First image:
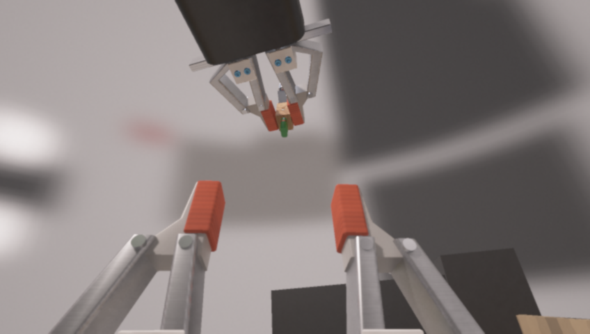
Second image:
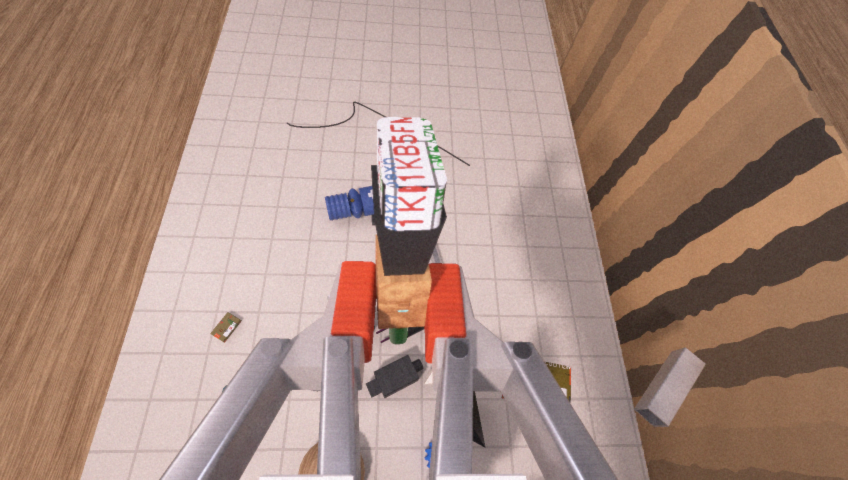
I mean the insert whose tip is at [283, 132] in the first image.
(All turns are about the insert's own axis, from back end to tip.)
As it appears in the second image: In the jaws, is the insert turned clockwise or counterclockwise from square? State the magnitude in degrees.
6.3° counterclockwise
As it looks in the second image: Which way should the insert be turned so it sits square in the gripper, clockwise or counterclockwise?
clockwise
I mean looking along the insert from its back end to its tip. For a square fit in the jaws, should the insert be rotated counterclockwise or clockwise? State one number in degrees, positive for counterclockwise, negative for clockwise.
-6.3
